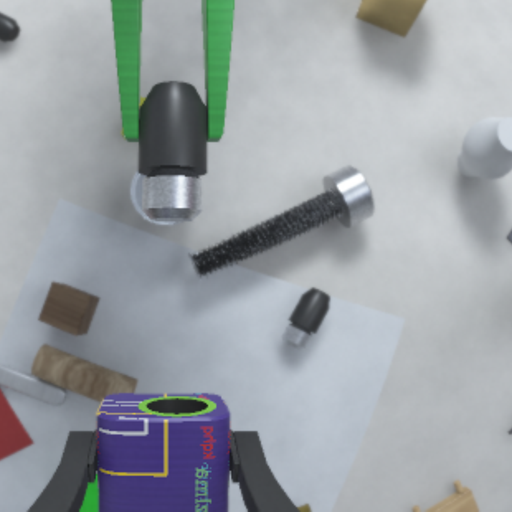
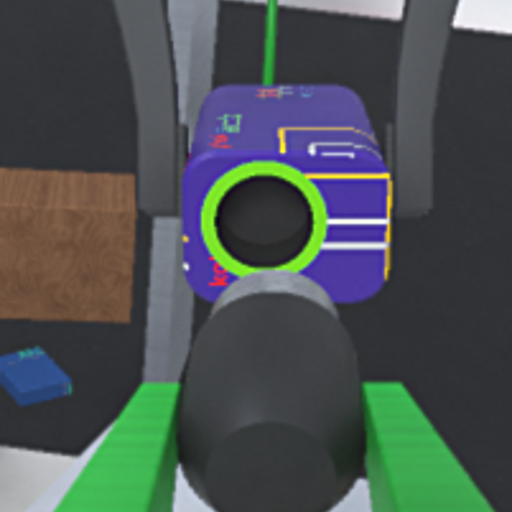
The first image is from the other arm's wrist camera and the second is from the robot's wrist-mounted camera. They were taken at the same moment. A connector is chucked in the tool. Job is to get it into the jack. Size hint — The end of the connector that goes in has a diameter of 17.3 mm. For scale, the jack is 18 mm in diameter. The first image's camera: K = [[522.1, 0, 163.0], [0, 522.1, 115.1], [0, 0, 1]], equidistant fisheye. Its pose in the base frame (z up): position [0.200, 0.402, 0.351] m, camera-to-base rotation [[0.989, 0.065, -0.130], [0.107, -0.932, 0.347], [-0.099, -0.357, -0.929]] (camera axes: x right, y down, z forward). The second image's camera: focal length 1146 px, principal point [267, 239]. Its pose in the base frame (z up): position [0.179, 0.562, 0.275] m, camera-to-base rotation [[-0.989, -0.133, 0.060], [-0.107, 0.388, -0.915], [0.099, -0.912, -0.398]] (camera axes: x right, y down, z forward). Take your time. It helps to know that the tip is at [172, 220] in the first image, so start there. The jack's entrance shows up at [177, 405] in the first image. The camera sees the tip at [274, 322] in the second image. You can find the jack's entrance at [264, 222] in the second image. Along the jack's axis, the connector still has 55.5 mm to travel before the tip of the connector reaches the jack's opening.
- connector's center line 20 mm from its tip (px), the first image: [172, 152]
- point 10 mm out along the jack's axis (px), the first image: [177, 373]
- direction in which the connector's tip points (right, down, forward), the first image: [-0.02, 0.96, -0.29]
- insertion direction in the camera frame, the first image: [0.00, 0.96, -0.28]
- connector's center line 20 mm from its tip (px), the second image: [272, 391]
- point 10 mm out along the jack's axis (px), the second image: [263, 240]
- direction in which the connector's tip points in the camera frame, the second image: [0.02, -0.33, 0.94]
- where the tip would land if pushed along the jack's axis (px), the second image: [272, 201]
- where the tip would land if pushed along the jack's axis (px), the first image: [172, 409]

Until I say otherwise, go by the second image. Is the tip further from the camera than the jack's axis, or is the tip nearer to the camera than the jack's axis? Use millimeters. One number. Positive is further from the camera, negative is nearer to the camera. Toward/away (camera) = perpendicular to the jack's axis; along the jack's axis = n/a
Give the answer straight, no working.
-4

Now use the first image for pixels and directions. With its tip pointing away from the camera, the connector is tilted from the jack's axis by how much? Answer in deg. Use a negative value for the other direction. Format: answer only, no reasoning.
-0.6
